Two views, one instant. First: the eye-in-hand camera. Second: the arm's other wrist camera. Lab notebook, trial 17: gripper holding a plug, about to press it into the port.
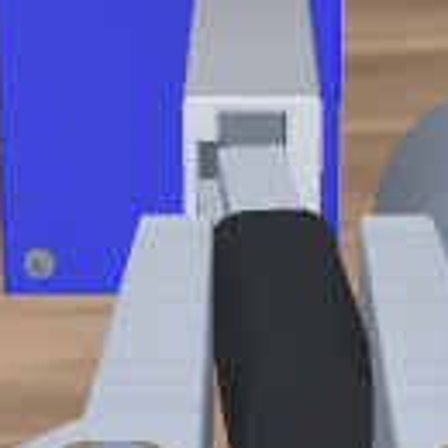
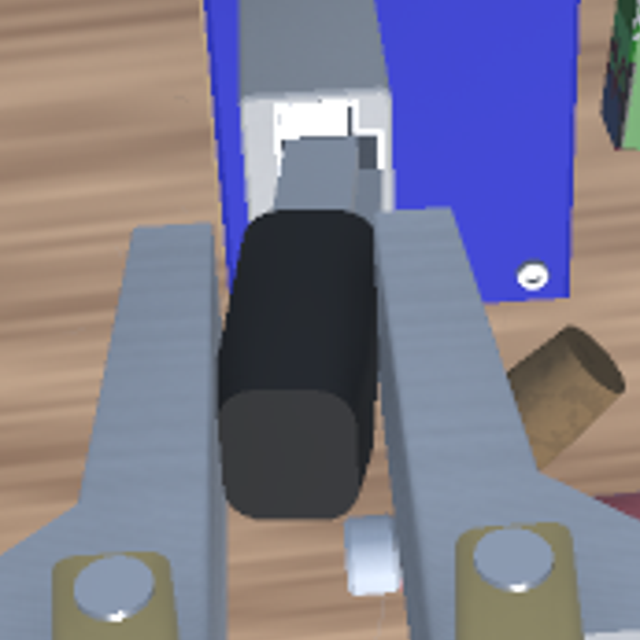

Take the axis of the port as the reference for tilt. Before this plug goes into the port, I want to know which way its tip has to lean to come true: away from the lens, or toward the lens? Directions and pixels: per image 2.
Toward the lens

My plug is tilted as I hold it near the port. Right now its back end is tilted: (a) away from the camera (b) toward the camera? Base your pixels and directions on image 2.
b

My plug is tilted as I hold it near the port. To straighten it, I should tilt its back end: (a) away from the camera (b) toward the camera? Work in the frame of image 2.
a

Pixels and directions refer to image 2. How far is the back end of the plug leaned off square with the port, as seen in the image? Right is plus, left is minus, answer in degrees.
-6°

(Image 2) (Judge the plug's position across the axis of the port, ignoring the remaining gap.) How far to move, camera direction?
0.7 mm away from the camera.

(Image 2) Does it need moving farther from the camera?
Yes.
